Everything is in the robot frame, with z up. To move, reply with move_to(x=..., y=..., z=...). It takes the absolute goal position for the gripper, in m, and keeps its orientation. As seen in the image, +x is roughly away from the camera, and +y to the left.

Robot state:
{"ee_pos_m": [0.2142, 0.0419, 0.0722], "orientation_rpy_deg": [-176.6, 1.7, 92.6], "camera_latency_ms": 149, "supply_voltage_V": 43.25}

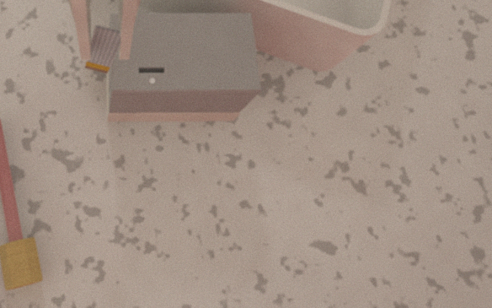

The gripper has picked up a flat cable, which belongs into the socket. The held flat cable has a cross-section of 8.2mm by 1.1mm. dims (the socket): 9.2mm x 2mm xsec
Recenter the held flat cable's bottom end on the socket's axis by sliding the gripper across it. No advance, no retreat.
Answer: move_to(x=0.2154, y=0.0220, z=0.0722)
